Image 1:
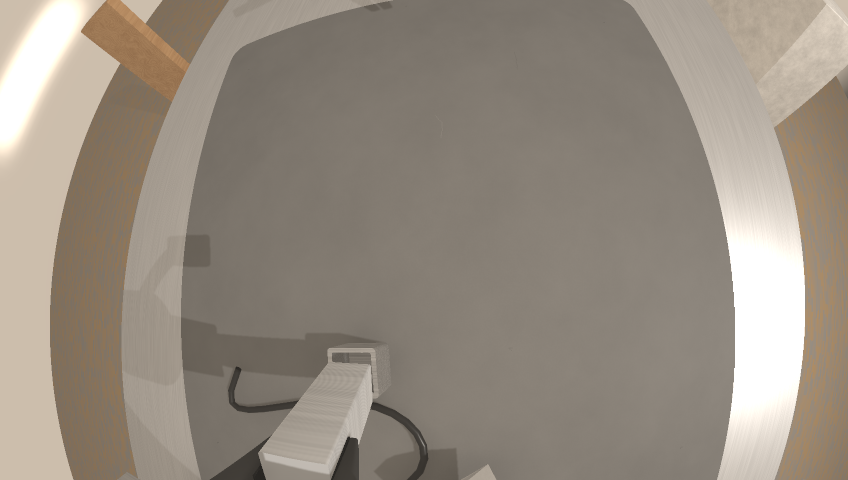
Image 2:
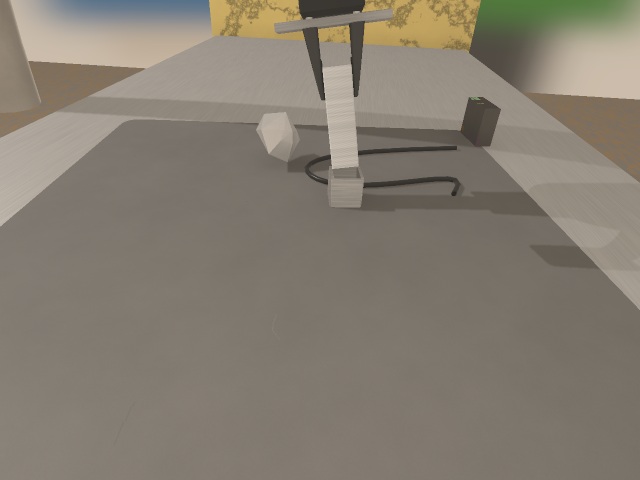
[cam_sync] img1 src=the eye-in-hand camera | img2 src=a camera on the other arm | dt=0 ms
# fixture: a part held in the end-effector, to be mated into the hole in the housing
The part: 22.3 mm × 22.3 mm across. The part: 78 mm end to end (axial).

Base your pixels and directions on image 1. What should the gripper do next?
Tilt the part's back end 9° left and 12° up in the image, pivoting on its tip. Roll it 5° counterclockwise, as seen from its back end. Move the part 1 mm left and 4 mm up in the image. Then slide it straight in.

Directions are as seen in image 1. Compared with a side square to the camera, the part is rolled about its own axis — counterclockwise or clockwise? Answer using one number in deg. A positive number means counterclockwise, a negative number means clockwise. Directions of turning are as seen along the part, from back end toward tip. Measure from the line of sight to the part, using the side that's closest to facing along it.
27
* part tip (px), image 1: (350, 382)
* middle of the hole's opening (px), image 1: (352, 373)
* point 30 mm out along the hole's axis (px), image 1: (327, 385)
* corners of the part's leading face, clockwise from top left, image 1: (328, 361), (370, 364), (372, 402), (331, 399)
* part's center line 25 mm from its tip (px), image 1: (338, 406)
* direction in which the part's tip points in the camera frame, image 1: [0.00, 0.00, 1.00]
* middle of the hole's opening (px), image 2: (346, 172)
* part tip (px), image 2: (345, 164)
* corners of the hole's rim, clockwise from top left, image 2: (331, 167), (357, 167), (361, 178), (334, 178)
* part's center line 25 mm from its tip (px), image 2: (342, 135)
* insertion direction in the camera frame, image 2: [-0.04, 0.83, 0.56]
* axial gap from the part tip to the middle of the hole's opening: 5 mm
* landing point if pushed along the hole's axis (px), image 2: (344, 170)
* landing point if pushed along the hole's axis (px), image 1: (354, 380)

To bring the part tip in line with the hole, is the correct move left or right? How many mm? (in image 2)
1 mm right

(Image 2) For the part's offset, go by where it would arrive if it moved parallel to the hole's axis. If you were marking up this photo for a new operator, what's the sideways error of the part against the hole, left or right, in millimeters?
Left, 1 mm
